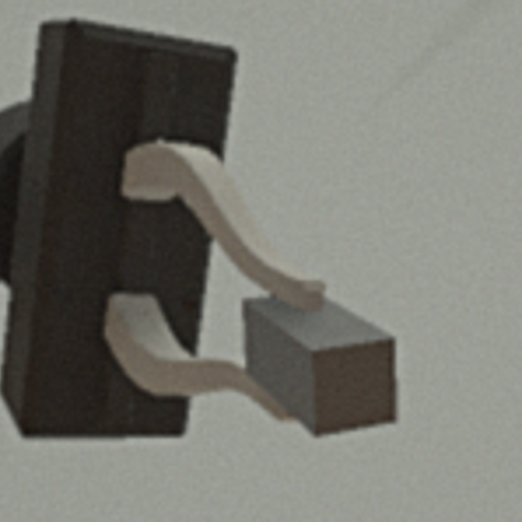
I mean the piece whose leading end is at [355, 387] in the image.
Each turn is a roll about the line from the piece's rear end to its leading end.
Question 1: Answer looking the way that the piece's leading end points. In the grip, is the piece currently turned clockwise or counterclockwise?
Clockwise
